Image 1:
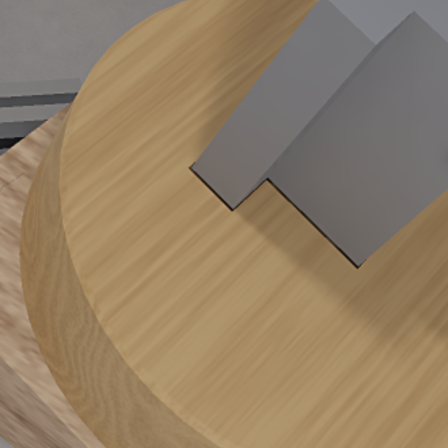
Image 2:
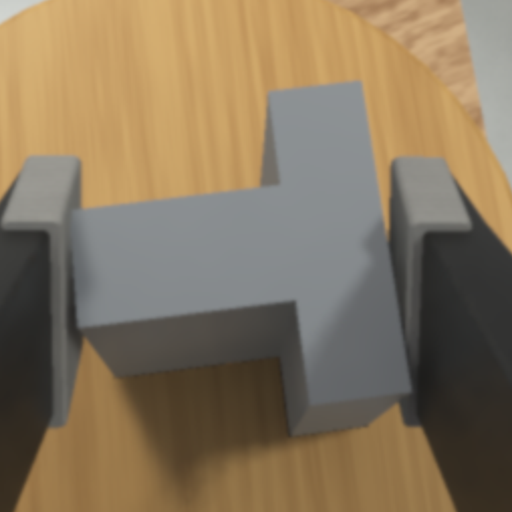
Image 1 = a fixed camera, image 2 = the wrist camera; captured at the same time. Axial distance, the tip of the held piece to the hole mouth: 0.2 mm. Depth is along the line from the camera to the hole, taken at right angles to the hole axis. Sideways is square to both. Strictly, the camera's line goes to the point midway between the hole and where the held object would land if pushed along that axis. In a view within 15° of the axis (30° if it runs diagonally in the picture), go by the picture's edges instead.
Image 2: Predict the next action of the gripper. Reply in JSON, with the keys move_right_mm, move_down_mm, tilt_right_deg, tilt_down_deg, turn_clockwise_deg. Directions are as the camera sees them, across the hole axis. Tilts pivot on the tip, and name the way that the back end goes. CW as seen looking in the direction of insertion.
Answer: {"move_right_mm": 0.0, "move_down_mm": -0.2, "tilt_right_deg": 0, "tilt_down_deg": 0, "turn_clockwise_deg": 0}
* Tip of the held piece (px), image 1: (310, 182)
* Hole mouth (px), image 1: (309, 183)
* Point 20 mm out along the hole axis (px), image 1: (355, 134)
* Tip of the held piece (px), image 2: (230, 316)
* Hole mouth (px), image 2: (230, 315)
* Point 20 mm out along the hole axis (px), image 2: (230, 296)
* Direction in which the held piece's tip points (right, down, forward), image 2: [-0.02, 0.39, 0.92]
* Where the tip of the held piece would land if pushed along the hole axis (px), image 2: (230, 316)
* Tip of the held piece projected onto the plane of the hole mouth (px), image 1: (310, 183)
